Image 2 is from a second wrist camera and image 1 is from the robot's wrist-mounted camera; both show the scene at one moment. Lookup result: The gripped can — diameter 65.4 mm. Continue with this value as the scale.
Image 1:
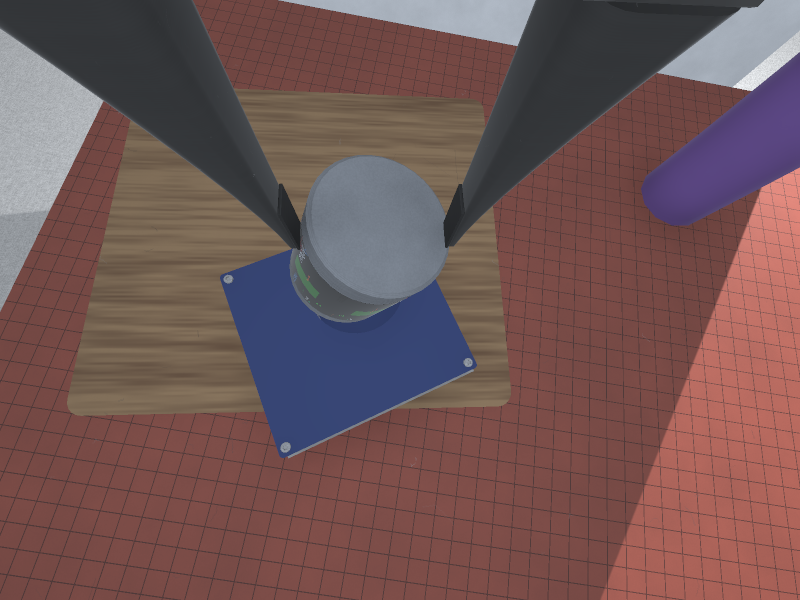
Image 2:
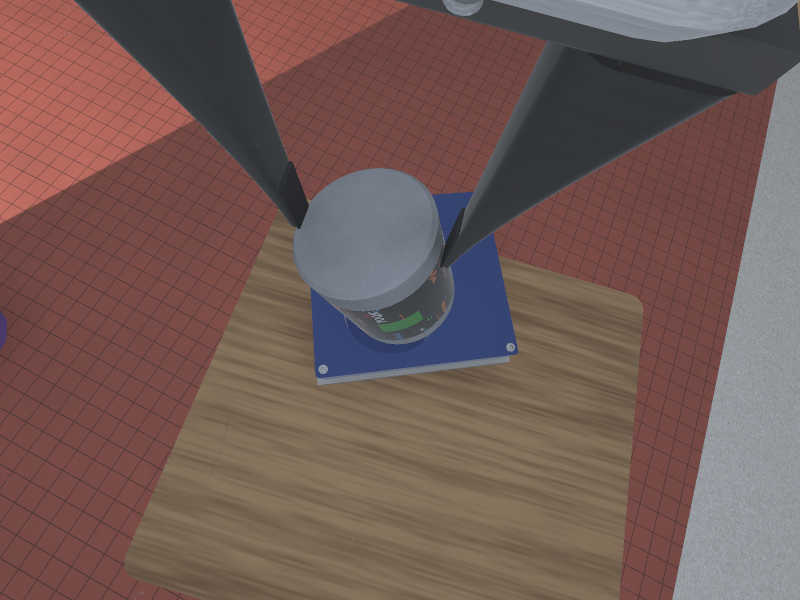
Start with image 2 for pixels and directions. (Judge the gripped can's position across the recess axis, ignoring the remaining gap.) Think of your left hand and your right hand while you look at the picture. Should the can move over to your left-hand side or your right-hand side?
It should move over to the left-hand side.
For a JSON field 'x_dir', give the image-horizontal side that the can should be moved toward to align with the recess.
left
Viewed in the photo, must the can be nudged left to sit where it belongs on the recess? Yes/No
Yes
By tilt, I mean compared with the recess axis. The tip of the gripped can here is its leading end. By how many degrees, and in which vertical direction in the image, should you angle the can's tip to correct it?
7° up
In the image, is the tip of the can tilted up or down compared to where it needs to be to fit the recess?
down
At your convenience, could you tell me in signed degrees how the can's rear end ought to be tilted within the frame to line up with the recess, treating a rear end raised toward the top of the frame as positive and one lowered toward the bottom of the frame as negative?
-7°
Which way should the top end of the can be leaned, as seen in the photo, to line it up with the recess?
Right
